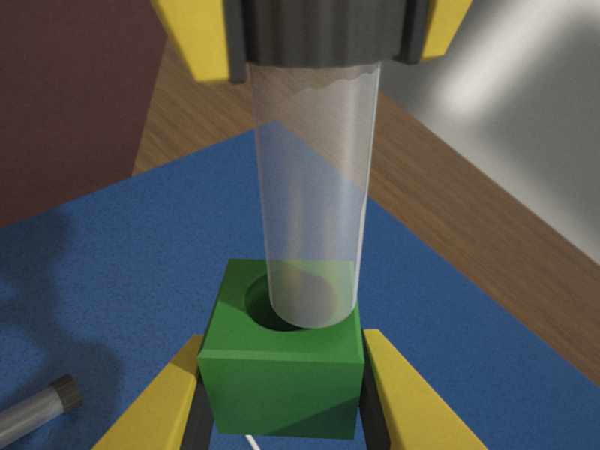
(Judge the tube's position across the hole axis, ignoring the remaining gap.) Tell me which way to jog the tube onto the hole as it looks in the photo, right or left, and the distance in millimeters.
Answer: Left, 6.1 millimeters
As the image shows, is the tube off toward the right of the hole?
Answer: Yes
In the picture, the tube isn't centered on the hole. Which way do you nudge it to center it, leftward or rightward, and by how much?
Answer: Leftward, 6.1 mm
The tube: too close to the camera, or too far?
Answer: Too close
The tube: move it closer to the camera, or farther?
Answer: Farther
